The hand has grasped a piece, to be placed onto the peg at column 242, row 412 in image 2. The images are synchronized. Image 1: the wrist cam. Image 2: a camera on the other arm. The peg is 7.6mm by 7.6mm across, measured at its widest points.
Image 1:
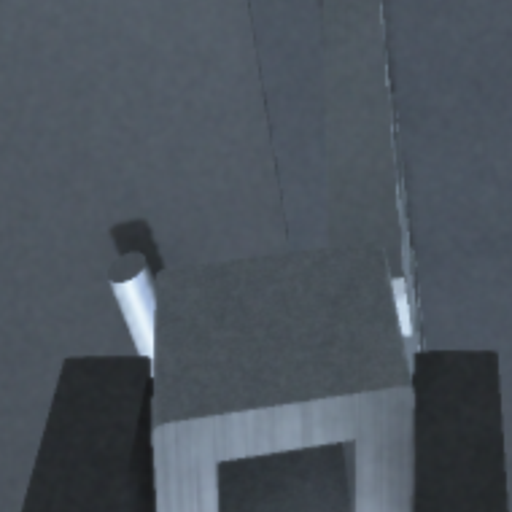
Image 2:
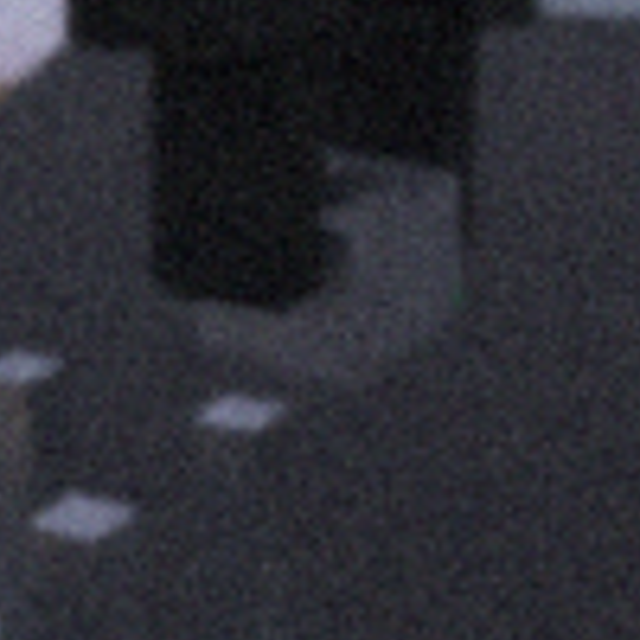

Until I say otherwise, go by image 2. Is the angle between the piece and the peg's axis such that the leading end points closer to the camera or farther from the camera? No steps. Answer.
farther
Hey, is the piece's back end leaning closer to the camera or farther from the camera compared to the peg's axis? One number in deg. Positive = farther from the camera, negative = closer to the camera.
-5
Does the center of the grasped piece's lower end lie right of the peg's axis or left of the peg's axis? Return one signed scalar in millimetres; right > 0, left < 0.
9.5
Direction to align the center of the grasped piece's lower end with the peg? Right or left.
left
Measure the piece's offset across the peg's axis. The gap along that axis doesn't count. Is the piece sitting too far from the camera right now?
Yes
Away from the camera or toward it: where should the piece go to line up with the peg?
Toward it
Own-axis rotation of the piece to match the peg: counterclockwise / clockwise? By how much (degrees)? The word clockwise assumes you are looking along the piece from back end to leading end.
counterclockwise, 7 degrees
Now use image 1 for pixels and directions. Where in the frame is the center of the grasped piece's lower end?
(273, 342)
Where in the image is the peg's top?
(370, 312)
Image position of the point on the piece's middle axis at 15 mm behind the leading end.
(286, 481)
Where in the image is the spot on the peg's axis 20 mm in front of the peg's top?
(380, 492)
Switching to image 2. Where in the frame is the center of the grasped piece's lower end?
(328, 332)
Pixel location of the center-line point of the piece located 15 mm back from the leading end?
(325, 203)
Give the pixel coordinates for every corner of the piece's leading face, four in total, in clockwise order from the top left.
(194, 346), (305, 281), (460, 319), (355, 390)
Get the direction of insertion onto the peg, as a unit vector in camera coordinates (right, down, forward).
[-0.02, 0.92, 0.39]
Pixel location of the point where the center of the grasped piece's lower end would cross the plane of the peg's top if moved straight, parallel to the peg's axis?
(328, 395)
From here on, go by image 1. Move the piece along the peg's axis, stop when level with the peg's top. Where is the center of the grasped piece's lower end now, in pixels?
(275, 281)
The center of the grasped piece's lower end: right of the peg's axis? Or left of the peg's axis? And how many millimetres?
left, 9.5 mm
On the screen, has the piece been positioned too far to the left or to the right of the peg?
It has been positioned too far to the left.
